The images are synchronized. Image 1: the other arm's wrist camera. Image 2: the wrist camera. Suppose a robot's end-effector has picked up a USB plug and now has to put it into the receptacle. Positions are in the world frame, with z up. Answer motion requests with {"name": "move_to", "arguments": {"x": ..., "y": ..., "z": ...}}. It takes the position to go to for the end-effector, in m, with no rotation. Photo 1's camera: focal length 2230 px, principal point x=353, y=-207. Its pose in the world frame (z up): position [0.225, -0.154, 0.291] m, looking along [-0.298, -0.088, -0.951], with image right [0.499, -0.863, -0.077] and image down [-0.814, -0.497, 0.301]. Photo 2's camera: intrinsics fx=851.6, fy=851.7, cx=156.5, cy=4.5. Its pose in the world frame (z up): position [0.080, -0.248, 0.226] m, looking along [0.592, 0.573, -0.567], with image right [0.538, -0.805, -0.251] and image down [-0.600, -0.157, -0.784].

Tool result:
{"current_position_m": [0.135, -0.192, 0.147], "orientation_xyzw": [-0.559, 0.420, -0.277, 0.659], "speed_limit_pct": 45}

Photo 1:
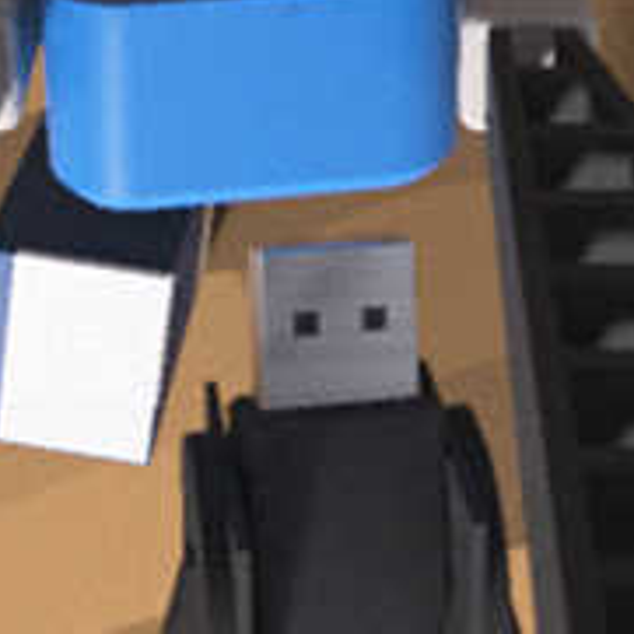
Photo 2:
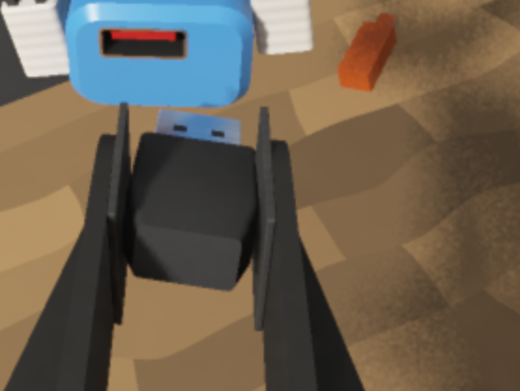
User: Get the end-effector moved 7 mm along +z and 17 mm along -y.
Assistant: {"name": "move_to", "arguments": {"x": 0.135, "y": -0.209, "z": 0.154}}

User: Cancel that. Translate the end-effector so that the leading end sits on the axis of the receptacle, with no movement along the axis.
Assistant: {"name": "move_to", "arguments": {"x": 0.131, "y": -0.186, "z": 0.156}}

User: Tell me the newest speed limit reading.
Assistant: 45%
